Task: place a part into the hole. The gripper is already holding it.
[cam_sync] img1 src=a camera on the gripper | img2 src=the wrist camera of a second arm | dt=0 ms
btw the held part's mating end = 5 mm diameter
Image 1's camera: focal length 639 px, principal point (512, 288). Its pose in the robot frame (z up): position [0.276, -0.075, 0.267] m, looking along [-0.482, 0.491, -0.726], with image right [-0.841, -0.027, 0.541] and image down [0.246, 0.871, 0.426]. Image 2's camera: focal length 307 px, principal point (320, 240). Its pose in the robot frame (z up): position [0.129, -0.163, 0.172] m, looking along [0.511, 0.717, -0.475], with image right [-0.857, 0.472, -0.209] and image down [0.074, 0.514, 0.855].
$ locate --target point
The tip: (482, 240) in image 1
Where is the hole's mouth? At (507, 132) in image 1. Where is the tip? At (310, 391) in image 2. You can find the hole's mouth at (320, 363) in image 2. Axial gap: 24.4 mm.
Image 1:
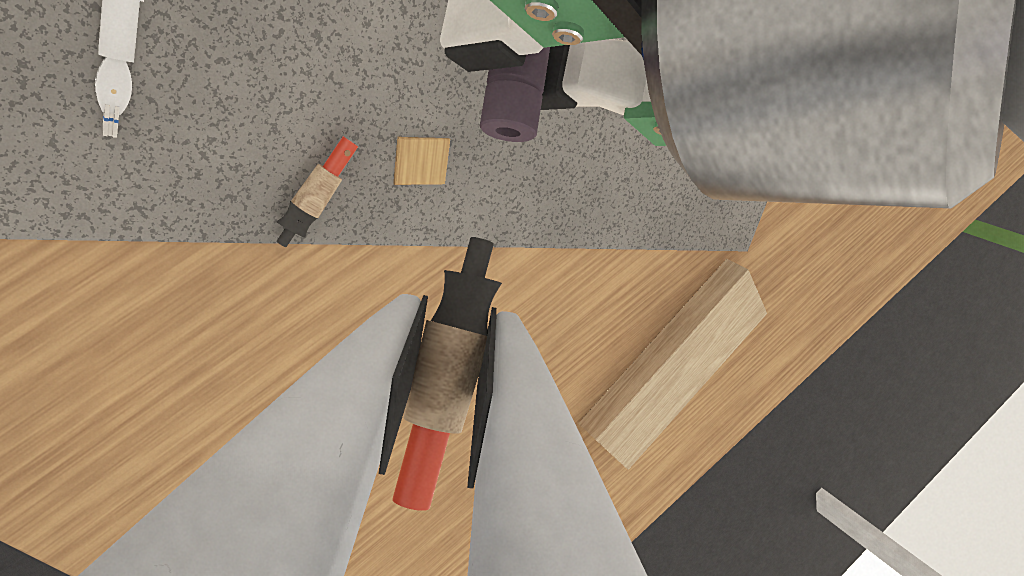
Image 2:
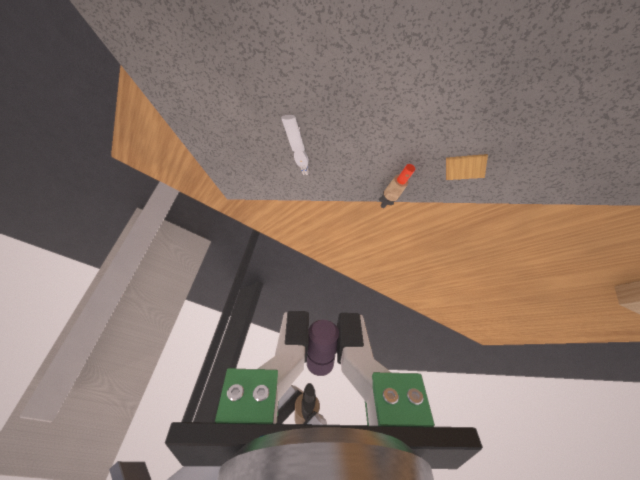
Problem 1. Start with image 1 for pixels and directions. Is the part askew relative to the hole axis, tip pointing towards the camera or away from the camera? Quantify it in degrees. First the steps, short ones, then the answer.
Tip at (482, 240)
50 mm back along its center line: (417, 480)
If it were straight, that would be at (442, 488)
The difference has a component of 1.9 px away from the camera
At about 1.1 px/mm, that's 1.9 / 1.1 = 1.7 mm
Its tail end leans asin(1.7 / 50) = 2° that way, so its tip points towards the camera
So: Towards, 2 degrees

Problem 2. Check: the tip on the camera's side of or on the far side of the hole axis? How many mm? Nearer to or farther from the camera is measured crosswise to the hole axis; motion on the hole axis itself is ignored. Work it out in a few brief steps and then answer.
Image 1: tip at (482, 240), hole at (507, 132)
Image 2: tip at (310, 391), hole at (320, 363)
Let g be the gap along the axis, d the offset away from image 1's camera, and s the offset to the right in image 1
s ≈ -1.8 mm
In image 1 it looks 22.1 mm out along the axis: 0.94 g + 0.33 d = 22.1
In image 2 it looks 13.3 mm out along the axis: 0.52 g - 0.61 d + 0.59 s = 13.3
Solving: g = 24.5 mm, d = -2.7 mm
So: Camera's side, 2.7 mm
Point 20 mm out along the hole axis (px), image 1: (493, 223)
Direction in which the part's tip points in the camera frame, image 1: [0.26, -0.96, 0.08]
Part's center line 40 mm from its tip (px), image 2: (304, 419)
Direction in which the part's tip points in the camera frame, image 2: [0.10, -0.73, -0.67]
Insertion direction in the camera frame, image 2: [0.06, -0.80, -0.60]
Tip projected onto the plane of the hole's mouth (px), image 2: (313, 363)
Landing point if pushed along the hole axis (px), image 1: (500, 126)
